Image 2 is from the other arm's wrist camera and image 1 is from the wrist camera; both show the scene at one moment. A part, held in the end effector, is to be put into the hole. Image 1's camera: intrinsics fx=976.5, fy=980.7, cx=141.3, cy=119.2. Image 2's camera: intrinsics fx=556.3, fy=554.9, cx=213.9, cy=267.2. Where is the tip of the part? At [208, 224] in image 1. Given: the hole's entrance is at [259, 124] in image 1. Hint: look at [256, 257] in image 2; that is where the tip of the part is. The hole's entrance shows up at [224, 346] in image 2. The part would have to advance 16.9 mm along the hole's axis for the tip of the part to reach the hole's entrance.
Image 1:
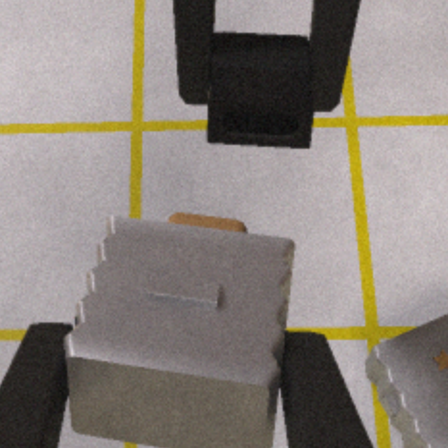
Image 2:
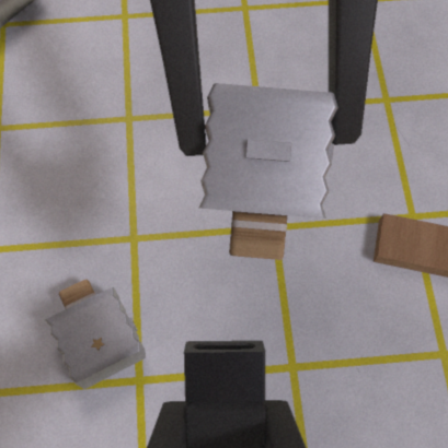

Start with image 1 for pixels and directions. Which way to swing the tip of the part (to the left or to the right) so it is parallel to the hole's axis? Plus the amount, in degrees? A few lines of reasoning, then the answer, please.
Tip at [208, 224]
30 mm back along its center line: [169, 393]
If it were straight, that would be at [195, 388]
The difference has a component of 25.6 px to the left
At about 8.7 px/mm, that's 25.6 / 8.7 = 2.9 mm
Its tail end leans asin(2.9 / 30) = 6° that way, so its tip points to the right
Final answer: 6° left
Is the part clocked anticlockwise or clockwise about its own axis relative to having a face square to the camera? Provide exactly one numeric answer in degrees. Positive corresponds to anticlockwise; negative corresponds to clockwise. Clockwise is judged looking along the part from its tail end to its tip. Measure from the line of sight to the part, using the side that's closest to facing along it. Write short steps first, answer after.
Across its tip, its midline runs from [171, 219] to [245, 229]
Square to the camera, that would run from [171, 215] to [244, 232]
So it's rolled about 8° anticlockwise
Final answer: +8
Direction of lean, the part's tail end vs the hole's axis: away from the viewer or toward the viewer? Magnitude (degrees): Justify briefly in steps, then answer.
Tip at [208, 224]
30 mm back along its center line: [169, 393]
If it were straight, that would be at [195, 388]
The difference has a component of 8.2 px away from the viewer
At about 6.08 px/mm, that's 8.2 / 6.08 = 1.3 mm
Its tail end leans asin(1.3 / 30) = 2° that way, so its tip points toward the viewer
Final answer: 2° away
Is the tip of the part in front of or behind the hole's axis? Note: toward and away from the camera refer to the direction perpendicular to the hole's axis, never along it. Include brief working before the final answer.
Image 1: tip at [208, 224], hole at [259, 124]
Image 2: tip at [256, 257], hole at [224, 346]
Let g be the gap along the axis, d the offset away from image 1's camera, and s the offset to the right in image 1
s ≈ -6.8 mm
In image 1 it looks 13.9 mm out along the axis: 0.54 g + 0.84 d + 0.04 s = 13.9
In image 2 it looks 18.0 mm out along the axis: 0.96 g + 0.29 d = 18.0
Solving: g = 16.9 mm, d = 6.0 mm
Final answer: Behind
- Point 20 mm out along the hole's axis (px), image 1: [258, 205]
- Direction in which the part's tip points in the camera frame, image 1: [0.20, -0.56, 0.80]
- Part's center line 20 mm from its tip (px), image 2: [265, 158]
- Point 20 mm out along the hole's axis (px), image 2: [223, 246]
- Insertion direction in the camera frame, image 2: [0.02, 0.99, 0.15]
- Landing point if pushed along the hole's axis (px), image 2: [256, 337]
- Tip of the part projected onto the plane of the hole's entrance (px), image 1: [213, 155]
